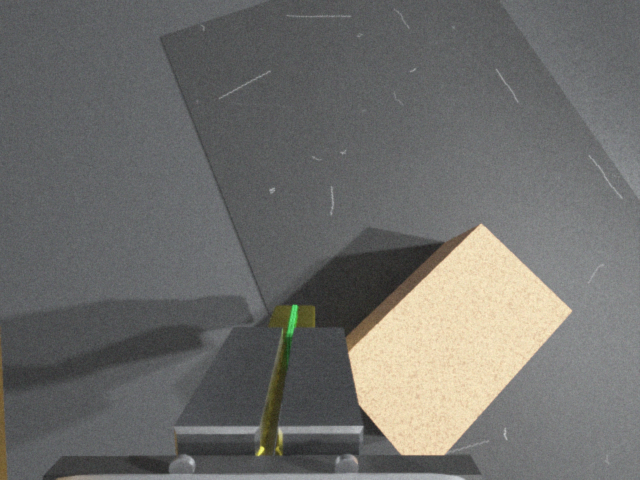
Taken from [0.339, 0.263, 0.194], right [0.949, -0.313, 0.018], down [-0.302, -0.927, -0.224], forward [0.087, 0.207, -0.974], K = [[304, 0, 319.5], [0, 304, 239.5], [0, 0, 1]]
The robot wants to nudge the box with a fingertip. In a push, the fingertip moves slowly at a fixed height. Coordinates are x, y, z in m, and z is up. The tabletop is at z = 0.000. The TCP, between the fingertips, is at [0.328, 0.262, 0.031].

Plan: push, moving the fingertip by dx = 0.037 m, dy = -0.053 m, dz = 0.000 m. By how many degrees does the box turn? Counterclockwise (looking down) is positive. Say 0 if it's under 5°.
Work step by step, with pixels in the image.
The push goes from [295, 319] to [399, 400].
In the image, it goes mostly right.
The center of mass is at [436, 335]. Projected to the push's height, it's at [443, 337].
The push's line passes below the center of mass.
Pushing right, below the center of mass, turns it counterclockwise.
Answer: 37
